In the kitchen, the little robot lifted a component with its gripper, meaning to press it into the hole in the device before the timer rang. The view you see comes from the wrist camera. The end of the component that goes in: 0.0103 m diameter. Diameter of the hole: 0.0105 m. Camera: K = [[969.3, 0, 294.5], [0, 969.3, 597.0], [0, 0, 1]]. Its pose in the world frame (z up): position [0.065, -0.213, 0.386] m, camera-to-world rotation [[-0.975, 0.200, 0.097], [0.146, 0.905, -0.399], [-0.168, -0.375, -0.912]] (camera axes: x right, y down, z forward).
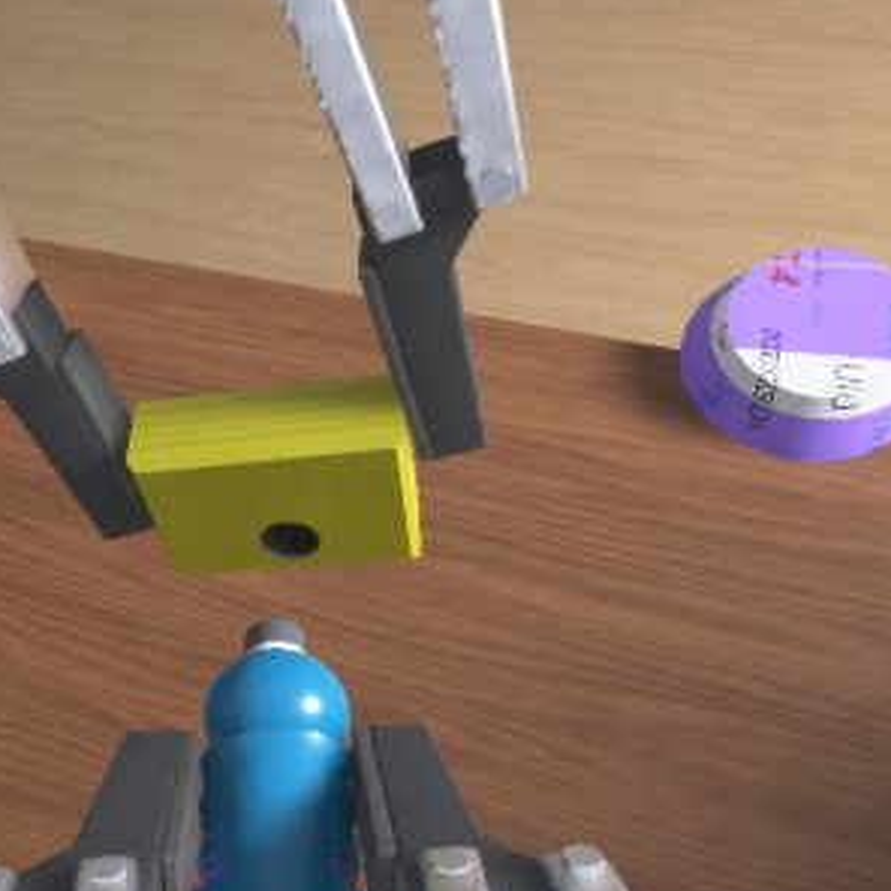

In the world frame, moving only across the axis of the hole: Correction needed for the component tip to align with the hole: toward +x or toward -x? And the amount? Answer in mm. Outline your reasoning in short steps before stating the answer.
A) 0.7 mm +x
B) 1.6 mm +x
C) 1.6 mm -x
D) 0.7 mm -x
Move to the right ≈ 2.0 mm, along [-0.96, 0.19, -0.20]
Move further from the camera ≈ 1.5 mm, along [0.23, 0.18, -0.96]
x: 2.0 × -0.96 + 1.5 × 0.23 = -1.6 mm
Final answer: C
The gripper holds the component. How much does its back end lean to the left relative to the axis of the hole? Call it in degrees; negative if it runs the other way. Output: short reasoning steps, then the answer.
Tip at (274, 634)
30 mm back along its center line: (277, 797)
If it were straight, that would be at (264, 797)
The difference has a component of 12.7 px to the right
At about 6.42 px/mm, that's 12.7 / 6.42 = 2.0 mm
Its back end leans asin(2.0 / 30) = 4° that way, so its tip points to the left
Final answer: -4
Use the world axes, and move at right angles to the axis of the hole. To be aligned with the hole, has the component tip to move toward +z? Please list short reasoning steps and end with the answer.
Move to the right ≈ 2.0 mm, along [-0.96, 0.19, -0.20]
Move further from the camera ≈ 1.5 mm, along [0.23, 0.18, -0.96]
z: 2.0 × -0.2 + 1.5 × -0.96 = -1.8 mm
Final answer: No
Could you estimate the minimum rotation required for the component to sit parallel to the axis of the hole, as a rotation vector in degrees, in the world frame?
[1, 1, -4]
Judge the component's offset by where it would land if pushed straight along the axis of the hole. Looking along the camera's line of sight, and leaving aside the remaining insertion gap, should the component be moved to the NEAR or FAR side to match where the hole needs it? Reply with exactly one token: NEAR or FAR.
FAR
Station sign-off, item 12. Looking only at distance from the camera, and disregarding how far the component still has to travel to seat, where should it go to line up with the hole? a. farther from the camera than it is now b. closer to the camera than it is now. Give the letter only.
a
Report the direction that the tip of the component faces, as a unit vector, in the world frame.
[-0.08, -0.98, -0.21]
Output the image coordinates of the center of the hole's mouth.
(290, 541)
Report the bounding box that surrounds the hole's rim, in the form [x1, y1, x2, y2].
[262, 523, 318, 557]
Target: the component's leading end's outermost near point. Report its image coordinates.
(275, 618)
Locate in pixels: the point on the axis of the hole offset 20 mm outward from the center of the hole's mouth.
(285, 631)
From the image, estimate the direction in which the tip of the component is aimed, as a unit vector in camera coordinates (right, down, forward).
[-0.03, -0.82, 0.57]
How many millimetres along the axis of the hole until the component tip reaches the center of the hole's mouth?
21.8 mm
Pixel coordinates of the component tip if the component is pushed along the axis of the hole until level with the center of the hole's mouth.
(280, 535)
